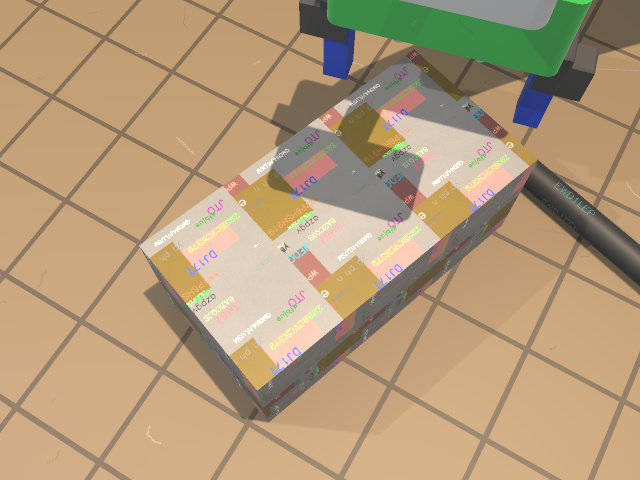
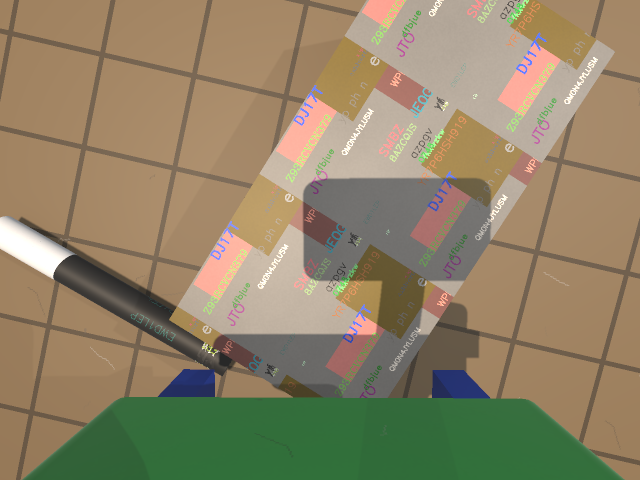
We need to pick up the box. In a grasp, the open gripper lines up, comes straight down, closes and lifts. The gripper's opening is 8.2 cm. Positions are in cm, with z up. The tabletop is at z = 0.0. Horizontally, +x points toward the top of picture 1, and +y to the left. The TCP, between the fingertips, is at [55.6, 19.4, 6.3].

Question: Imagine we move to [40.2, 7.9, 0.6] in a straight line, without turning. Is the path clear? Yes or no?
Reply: No
